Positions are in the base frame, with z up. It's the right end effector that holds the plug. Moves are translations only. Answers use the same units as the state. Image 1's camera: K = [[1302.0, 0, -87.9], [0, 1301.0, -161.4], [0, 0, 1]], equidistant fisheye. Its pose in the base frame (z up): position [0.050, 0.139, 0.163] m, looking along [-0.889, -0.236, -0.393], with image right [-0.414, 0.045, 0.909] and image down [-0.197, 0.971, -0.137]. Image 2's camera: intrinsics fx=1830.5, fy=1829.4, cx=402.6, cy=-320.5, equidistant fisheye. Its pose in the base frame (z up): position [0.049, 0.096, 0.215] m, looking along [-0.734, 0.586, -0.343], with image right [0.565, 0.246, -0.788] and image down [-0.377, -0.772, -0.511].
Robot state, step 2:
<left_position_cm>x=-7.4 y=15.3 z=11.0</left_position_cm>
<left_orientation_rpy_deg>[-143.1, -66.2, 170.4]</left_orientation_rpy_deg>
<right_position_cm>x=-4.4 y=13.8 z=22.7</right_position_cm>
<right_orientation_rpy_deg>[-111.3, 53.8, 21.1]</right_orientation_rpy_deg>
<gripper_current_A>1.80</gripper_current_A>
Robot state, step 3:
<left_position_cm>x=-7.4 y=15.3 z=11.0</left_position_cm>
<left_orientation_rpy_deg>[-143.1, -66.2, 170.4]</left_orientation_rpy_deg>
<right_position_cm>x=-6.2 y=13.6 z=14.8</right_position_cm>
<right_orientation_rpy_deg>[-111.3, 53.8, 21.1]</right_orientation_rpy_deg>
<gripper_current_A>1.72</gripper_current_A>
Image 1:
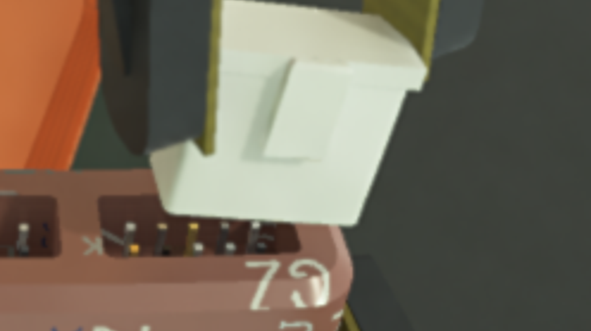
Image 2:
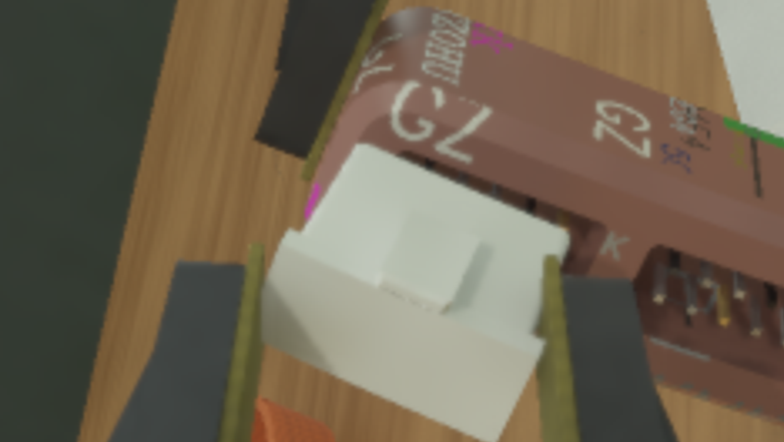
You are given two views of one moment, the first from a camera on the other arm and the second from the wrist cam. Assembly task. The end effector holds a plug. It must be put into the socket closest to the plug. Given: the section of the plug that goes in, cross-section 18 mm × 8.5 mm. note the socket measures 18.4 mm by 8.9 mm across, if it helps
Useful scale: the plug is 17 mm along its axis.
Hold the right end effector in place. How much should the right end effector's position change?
x=0.0 y=0.0 z=0.0
